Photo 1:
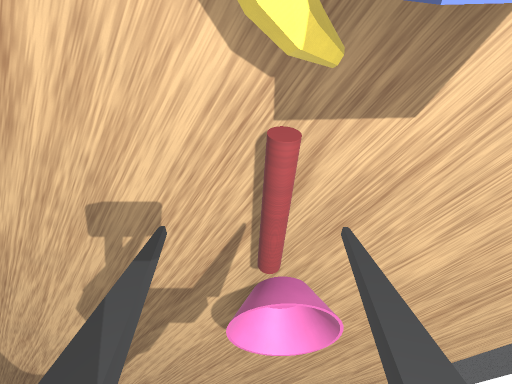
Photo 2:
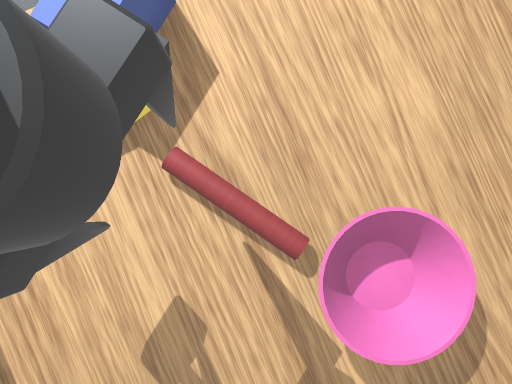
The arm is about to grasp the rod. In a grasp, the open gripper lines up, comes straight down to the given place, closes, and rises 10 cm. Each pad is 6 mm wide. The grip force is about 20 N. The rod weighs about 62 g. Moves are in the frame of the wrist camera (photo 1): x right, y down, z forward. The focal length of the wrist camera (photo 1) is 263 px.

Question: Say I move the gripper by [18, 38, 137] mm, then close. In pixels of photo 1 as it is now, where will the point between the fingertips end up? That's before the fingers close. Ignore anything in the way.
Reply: [272, 248]

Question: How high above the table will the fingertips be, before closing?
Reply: 11 mm

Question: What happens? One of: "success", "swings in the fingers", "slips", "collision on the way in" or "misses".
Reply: success
